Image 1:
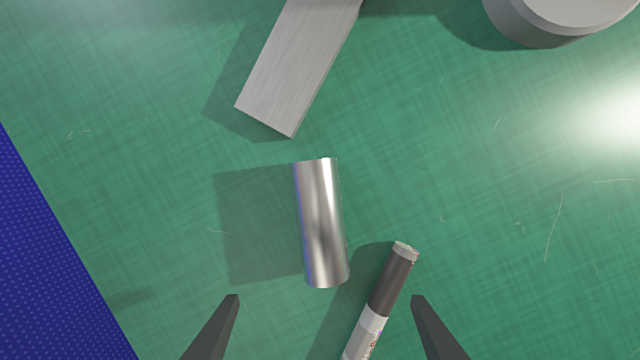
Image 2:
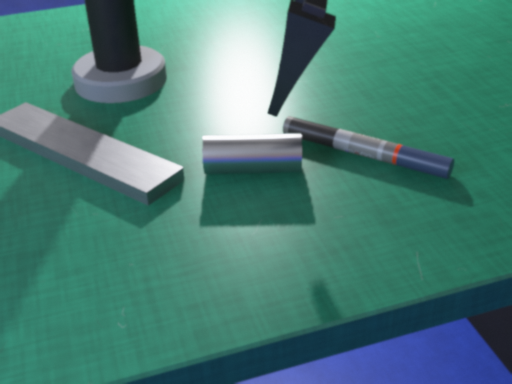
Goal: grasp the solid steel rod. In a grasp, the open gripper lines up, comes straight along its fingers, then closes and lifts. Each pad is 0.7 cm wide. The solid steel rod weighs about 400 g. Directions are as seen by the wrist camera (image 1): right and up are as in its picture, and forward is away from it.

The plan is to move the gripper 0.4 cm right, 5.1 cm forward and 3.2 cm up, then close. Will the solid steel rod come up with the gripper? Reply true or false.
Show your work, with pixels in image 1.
Open fingertips: (272, 207) and (386, 207)
Their height above the table: 1.6 cm
Way in: clear.
The fingers overlap it by 1.6 cm from their tips.
Width at the pads: 2.9 cm
Once gripped, the pads press on it head-on.
Weight: about 400 g
Center of mass: (319, 218)
The pads can hold that.
Answer: true
